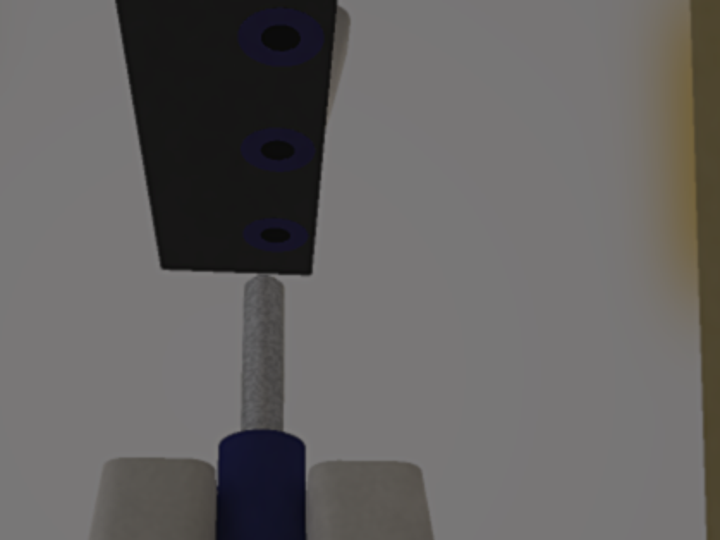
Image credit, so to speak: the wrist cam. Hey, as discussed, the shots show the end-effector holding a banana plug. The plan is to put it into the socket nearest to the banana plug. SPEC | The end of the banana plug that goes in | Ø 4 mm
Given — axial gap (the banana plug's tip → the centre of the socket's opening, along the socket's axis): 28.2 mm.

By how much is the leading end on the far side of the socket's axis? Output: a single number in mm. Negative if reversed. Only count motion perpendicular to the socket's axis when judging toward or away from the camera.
2.8
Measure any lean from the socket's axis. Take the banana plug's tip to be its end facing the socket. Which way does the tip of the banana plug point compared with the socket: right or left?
Left
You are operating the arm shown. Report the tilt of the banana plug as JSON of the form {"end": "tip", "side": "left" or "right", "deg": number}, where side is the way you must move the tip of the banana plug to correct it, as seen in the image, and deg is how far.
{"end": "tip", "side": "right", "deg": 2}
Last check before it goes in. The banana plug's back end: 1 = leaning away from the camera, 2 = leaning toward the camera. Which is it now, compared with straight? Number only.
2
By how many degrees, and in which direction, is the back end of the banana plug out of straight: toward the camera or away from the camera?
5°, toward the camera
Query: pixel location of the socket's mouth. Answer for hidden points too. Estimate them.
[280, 38]
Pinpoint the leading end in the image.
[264, 282]
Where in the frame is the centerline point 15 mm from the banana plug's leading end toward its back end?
[262, 418]
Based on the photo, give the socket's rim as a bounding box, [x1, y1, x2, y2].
[261, 24, 300, 51]
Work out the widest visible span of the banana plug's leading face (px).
28
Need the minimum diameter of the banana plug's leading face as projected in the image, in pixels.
15
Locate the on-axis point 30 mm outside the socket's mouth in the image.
[268, 286]
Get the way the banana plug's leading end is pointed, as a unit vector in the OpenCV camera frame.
[0.02, -0.88, 0.48]
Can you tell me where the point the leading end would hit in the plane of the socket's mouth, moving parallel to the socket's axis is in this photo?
[275, 55]
